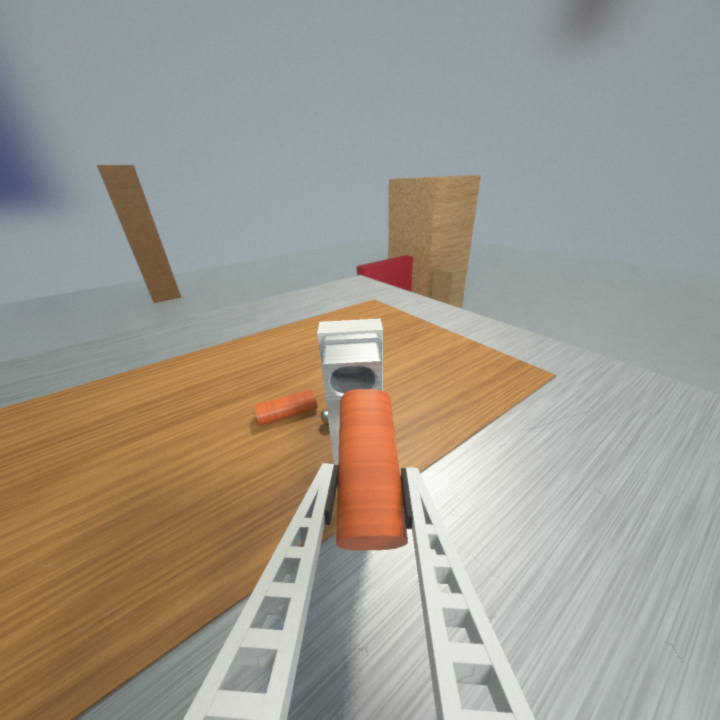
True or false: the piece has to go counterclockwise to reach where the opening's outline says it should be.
True.

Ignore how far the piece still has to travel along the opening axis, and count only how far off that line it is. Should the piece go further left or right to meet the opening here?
left

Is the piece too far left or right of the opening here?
right

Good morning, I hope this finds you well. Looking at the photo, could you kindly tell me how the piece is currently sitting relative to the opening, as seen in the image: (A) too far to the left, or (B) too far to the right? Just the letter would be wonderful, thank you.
B

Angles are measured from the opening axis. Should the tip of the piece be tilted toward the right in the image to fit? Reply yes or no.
no

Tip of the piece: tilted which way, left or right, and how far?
2° to the right

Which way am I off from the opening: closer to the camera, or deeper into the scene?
Closer to the camera.

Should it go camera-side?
No.

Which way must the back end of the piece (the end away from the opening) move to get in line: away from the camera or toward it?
Toward it
